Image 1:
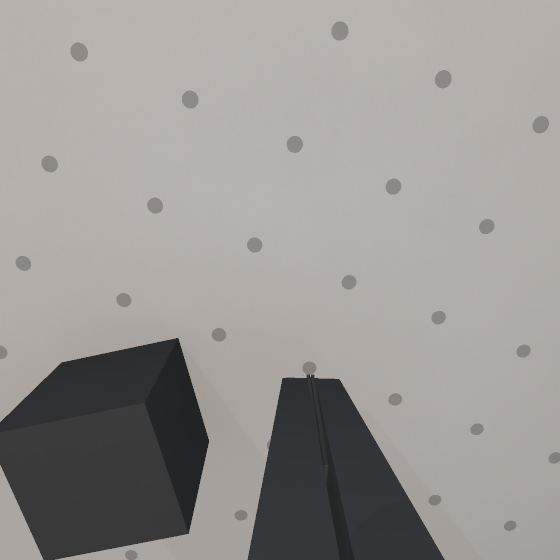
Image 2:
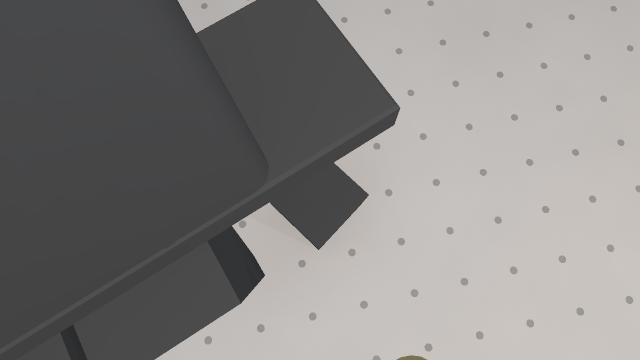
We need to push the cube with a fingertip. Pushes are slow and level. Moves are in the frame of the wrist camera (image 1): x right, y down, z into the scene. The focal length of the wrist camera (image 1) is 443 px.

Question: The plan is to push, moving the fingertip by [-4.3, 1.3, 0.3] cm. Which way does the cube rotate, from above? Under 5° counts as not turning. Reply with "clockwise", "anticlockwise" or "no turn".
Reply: clockwise
